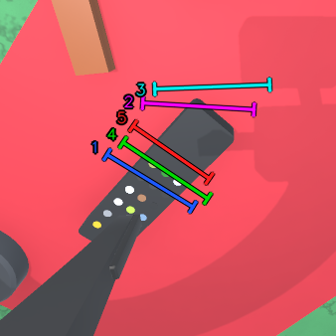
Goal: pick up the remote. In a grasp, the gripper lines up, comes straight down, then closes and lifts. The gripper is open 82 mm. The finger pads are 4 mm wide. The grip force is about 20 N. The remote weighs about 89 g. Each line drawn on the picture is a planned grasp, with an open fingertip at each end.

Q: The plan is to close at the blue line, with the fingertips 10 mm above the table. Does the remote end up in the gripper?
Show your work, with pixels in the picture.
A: Open fingertips: (107, 154) and (192, 206)
Way in: clear.
The fingers overlap it by 7 mm from their tips.
Width at the pads: 41 mm
Once gripped, the pads press on it head-on.
Weight: about 89 g
Center of mass: (153, 182), 2 mm horizontally from the middle of where it's gripped
The pads can hold that.
Answer: Yes
